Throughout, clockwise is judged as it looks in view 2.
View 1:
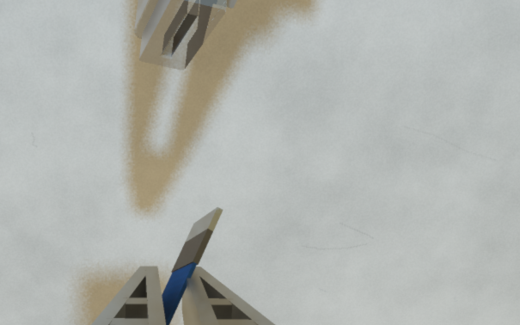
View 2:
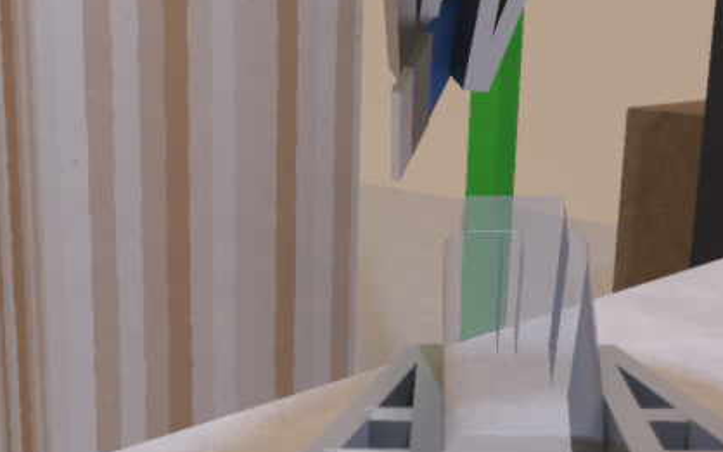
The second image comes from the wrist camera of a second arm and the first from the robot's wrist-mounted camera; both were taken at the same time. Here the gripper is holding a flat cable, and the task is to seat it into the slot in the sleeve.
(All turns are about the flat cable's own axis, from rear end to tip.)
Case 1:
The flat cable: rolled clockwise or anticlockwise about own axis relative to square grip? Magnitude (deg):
anticlockwise, 12.6°
